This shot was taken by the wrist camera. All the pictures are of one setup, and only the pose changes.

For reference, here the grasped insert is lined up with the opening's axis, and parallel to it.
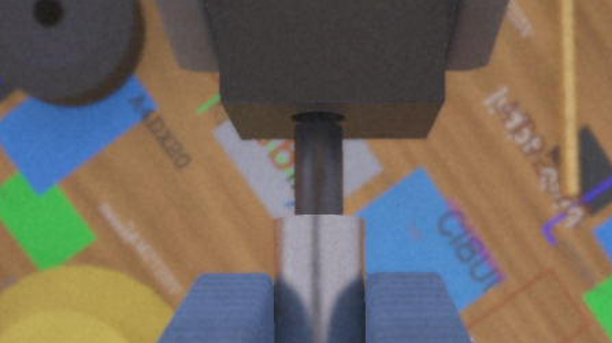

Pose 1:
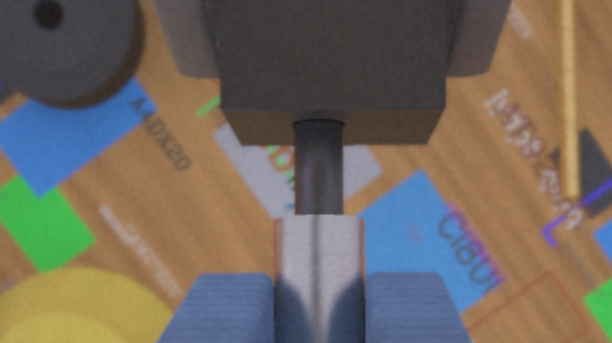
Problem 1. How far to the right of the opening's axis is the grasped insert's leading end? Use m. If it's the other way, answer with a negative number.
0.0000
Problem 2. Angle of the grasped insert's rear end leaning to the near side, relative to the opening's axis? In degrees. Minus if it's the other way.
0
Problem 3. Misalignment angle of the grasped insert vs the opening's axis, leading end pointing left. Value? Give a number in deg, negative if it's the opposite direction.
0
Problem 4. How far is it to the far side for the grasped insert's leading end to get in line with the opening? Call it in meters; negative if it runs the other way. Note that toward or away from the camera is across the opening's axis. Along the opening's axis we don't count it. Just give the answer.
0.0000

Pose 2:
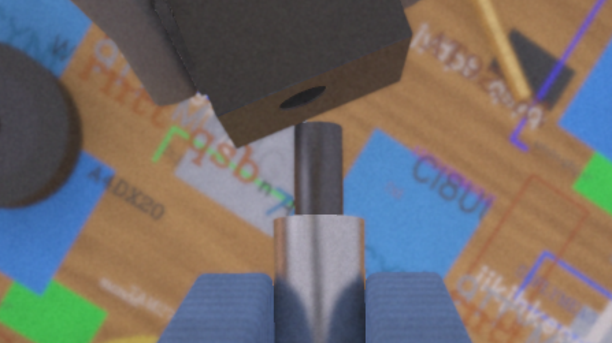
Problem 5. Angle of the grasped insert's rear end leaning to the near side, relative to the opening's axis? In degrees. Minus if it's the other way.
2
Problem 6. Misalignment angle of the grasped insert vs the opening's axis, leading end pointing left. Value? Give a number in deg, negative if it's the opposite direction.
-22
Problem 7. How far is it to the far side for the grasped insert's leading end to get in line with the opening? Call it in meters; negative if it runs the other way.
0.0057

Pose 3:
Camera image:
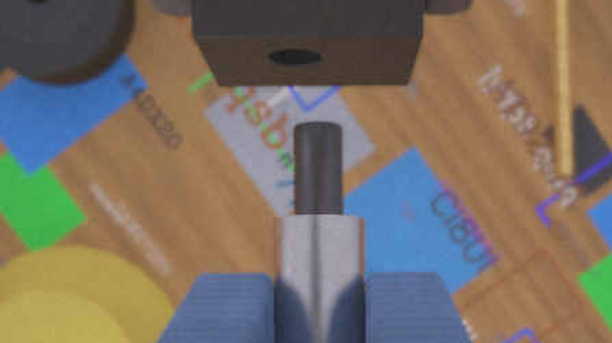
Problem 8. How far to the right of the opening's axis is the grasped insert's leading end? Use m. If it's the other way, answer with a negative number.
0.0028
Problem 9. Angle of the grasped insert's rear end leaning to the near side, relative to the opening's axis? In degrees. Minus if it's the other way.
0
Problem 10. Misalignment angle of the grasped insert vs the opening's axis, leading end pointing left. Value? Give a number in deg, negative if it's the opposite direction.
0
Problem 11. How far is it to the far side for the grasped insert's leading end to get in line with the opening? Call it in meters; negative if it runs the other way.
-0.0019

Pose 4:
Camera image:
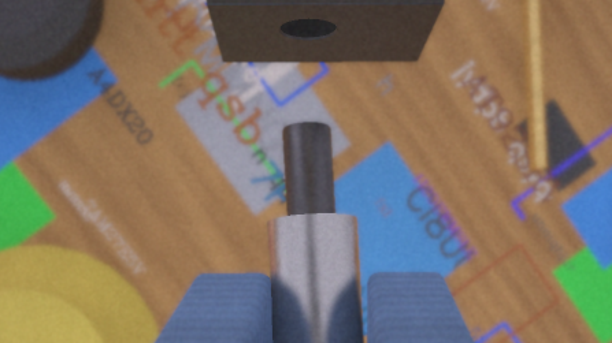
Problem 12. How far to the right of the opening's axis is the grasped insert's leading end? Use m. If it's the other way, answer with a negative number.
-0.0005
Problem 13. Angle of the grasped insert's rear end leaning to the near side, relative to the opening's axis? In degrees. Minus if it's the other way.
1
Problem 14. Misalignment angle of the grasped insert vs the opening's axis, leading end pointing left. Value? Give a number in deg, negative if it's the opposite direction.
2
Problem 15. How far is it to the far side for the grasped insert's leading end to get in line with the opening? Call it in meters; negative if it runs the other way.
-0.0057

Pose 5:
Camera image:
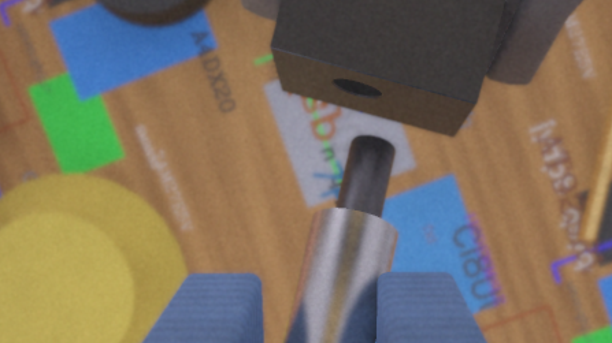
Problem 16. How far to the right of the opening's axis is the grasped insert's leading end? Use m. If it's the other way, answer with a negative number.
0.0041
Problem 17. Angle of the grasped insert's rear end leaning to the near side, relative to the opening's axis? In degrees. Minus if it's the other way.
14
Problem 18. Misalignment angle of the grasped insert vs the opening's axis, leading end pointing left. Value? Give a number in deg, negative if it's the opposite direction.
2
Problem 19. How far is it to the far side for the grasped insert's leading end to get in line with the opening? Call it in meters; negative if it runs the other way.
-0.0015

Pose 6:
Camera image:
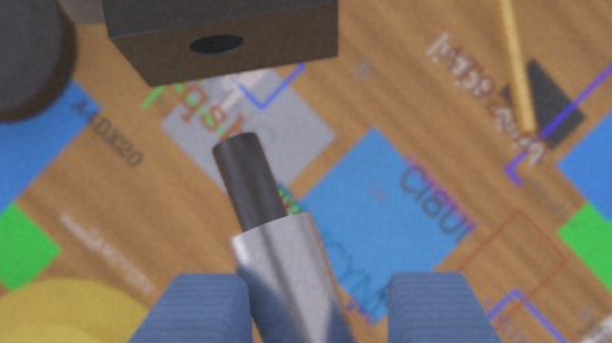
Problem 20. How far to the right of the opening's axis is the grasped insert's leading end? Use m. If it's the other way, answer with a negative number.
0.0001
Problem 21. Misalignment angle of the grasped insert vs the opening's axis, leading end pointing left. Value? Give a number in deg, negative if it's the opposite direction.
11
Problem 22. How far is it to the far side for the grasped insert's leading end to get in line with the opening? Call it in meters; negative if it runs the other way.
-0.0026
